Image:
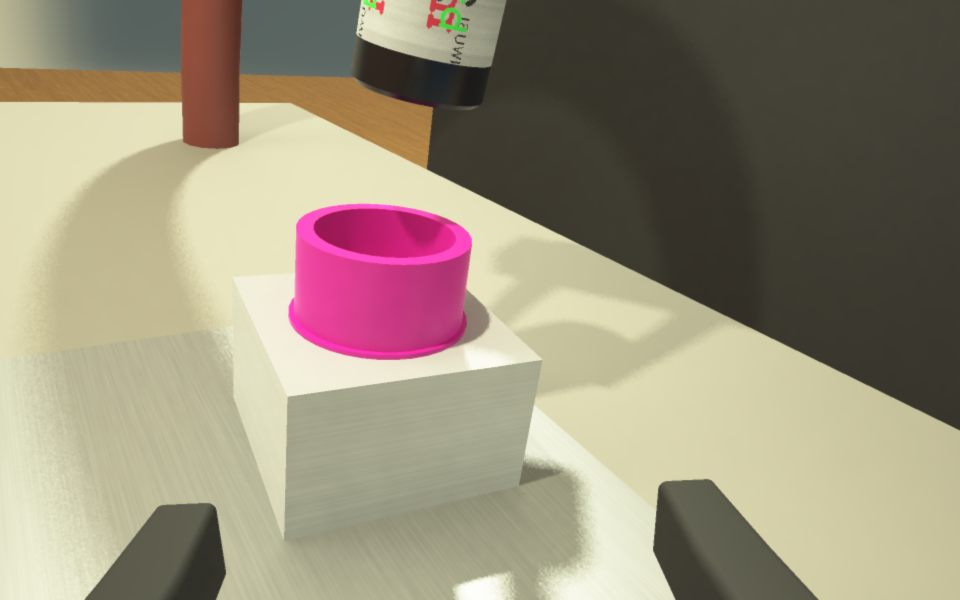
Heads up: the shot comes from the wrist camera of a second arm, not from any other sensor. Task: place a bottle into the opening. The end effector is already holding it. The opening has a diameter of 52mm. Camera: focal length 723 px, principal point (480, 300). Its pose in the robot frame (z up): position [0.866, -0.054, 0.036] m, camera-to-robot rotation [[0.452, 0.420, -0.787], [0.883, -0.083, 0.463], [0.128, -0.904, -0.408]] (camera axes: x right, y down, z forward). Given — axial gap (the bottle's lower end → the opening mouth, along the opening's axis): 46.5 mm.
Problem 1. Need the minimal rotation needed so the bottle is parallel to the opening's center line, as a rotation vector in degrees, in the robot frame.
[5, -4, 0]
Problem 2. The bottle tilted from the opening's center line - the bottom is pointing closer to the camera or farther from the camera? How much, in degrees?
Farther, 2 deg
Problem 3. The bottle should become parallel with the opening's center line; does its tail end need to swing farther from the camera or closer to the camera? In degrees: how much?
Farther, 2 deg
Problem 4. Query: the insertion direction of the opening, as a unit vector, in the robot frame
[0.00, 0.00, -1.00]
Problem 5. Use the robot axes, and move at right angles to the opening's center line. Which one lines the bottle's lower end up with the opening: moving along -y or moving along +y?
-y
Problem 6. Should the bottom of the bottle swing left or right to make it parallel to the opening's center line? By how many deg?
Right, 6 deg
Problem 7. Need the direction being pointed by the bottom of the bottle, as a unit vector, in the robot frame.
[-0.06, -0.08, -0.99]
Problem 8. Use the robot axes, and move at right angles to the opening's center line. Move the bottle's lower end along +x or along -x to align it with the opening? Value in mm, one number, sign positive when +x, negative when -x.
23
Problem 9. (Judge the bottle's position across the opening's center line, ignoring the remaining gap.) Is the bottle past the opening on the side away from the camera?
Yes
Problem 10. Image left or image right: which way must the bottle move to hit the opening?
Image left
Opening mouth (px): (385, 231)
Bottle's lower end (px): (416, 91)
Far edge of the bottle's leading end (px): (417, 81)
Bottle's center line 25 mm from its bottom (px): (429, 22)
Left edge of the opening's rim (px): (313, 224)
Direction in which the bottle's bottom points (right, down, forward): [-0.23, 0.88, 0.42]
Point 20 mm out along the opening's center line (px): (390, 178)
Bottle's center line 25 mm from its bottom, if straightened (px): (423, 21)
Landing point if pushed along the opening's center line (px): (406, 209)
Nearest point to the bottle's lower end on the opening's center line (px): (396, 102)
